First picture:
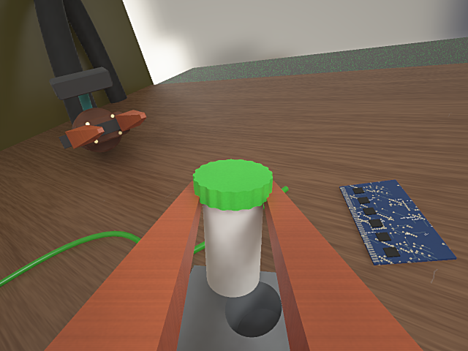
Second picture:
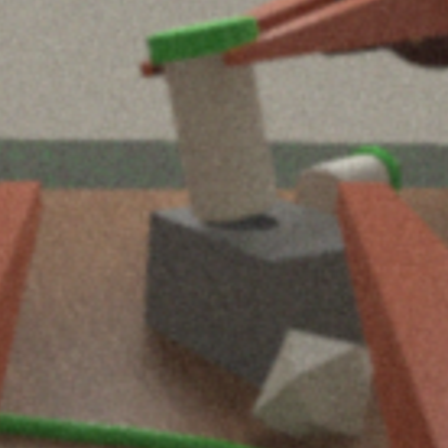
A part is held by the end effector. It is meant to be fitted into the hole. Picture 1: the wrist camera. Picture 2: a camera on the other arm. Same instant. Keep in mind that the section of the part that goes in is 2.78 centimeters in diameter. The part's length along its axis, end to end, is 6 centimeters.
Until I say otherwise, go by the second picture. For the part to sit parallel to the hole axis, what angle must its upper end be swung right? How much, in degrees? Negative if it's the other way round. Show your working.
Tip at (235,211)
50 mm back along its center line: (206,57)
If it were straight, that would be at (247,55)
The difference has a component of 40.9 px left
At about 3.2 px/mm, that's 40.9 / 3.2 = 12.8 mm
Its upper end leans asin(12.8 / 50) = 15° that way, so its tip points right
Answer: +15
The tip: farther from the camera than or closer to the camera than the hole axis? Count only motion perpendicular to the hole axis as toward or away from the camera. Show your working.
The second picture: tip at (235,211), hole at (237,219)
The first picture: tip at (233,276), hole at (252,306)
Let g be the gap along the axis, d the offset away from the second picture's camera, and s the offset to the right in the second picture
s ≈ -0.8 mm
In the second picture it looks 2.6 mm out along the axis: 0.97 g + 0.25 d = 2.6
In the first picture it looks 16.6 mm out along the axis: 0.53 g - 0.79 d - 0.31 s = 16.6
Solving: g = 6.8 mm, d = -16.1 mm
Answer: Closer
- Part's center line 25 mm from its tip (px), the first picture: (233,238)
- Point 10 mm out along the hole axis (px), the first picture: (249,294)
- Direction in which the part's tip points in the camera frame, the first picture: [0.00, 0.91, 0.41]
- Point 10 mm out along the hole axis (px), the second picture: (239,190)
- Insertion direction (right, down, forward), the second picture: [-0.06, 0.98, 0.18]
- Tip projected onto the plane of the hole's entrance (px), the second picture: (234,231)
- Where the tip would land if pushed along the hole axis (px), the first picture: (235,284)
